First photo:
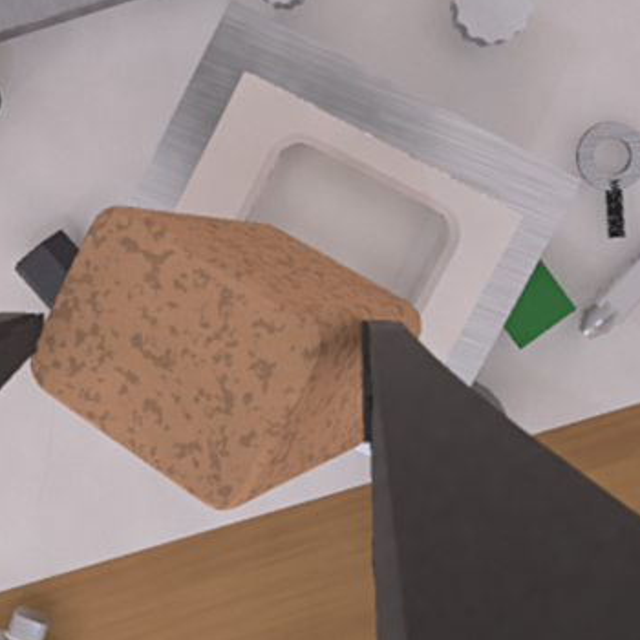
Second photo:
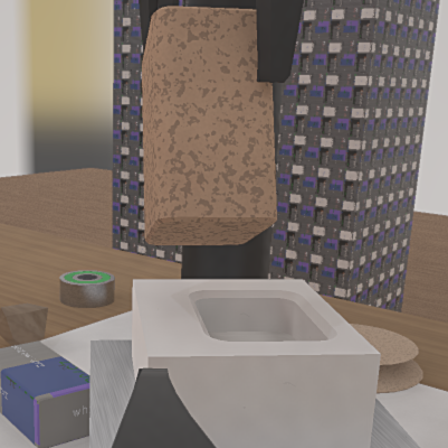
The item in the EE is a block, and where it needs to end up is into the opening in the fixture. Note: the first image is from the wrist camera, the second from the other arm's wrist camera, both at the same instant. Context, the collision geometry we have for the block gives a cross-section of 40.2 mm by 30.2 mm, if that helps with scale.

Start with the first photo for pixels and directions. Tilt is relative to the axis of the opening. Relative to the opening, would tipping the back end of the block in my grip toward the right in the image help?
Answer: Yes
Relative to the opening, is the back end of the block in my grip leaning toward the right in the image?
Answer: No
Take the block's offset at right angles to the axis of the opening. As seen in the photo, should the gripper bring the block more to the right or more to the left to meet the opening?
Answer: It should bring it more to the right.
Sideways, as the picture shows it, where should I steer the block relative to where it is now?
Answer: Further right
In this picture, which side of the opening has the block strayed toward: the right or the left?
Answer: It has strayed toward the left.
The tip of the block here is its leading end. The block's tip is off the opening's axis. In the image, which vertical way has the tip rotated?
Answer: Down
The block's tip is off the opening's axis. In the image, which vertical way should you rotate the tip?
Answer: Up
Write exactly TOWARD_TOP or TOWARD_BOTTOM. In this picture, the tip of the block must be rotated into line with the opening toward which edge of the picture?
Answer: TOWARD_TOP
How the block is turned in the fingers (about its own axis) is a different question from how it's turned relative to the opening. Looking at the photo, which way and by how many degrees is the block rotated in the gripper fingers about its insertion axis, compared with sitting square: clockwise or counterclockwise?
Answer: clockwise, 27°
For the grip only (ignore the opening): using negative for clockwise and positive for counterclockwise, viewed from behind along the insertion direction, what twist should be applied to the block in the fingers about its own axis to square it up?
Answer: 27°
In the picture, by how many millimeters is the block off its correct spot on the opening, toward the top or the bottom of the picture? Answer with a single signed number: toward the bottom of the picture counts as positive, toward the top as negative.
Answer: +14 mm
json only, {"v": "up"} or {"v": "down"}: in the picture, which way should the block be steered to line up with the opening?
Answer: {"v": "up"}
